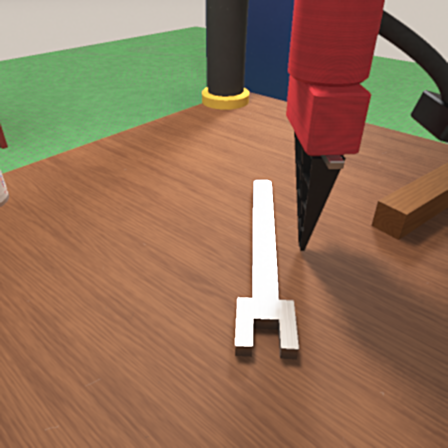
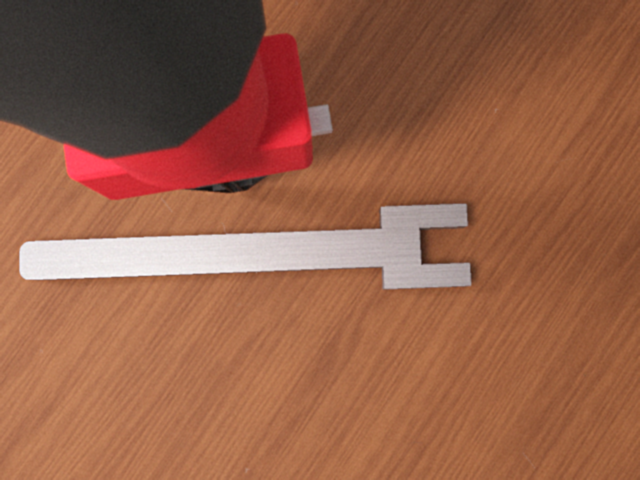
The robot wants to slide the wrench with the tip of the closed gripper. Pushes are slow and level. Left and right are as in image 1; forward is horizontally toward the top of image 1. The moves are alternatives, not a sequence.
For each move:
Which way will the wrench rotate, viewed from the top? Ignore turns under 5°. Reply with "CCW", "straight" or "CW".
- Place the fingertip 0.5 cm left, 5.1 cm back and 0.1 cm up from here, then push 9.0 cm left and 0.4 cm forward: CW
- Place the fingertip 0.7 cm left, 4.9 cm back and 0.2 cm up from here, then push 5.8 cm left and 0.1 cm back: CW
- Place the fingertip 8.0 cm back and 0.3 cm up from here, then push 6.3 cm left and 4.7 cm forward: CW
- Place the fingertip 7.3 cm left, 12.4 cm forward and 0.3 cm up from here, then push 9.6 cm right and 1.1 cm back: CW
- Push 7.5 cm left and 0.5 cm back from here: CCW
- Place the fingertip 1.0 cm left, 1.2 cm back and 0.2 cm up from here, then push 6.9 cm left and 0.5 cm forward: CCW
